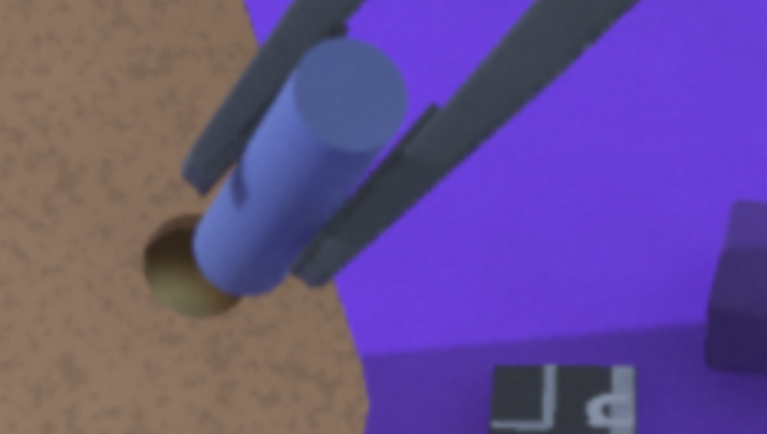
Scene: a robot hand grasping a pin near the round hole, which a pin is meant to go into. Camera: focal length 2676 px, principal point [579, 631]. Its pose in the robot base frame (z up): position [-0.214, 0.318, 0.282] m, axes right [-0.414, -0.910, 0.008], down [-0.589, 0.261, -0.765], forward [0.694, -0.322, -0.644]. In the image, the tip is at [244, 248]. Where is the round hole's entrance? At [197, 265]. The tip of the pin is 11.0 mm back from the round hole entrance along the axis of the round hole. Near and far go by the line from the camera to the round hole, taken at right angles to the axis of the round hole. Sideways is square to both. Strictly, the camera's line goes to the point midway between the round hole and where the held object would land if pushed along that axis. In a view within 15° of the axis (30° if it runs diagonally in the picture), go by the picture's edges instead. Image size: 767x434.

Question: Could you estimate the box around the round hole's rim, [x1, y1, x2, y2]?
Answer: [142, 213, 251, 318]
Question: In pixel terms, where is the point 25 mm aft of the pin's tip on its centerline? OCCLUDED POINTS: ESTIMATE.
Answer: [283, 191]
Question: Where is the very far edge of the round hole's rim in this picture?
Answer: [219, 219]
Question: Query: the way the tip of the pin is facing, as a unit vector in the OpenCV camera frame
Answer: [-0.32, 0.16, 0.93]
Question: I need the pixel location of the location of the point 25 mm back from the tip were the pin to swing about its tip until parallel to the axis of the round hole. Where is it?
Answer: [275, 184]
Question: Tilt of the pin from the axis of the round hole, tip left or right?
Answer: Left
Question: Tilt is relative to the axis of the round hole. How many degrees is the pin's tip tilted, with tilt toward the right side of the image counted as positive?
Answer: -3°
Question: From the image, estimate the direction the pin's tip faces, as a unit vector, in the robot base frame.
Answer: [0.69, 0.03, -0.73]
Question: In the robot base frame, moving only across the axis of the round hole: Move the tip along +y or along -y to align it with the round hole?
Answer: +y
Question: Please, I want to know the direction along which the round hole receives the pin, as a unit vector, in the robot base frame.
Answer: [0.65, 0.00, -0.76]
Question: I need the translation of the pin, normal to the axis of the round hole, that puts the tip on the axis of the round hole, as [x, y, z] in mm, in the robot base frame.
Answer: [1.7, 4.4, 1.5]
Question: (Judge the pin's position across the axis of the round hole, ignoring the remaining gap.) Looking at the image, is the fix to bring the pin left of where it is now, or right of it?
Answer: The fix is to bring it left.
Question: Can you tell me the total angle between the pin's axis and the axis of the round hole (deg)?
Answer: 3
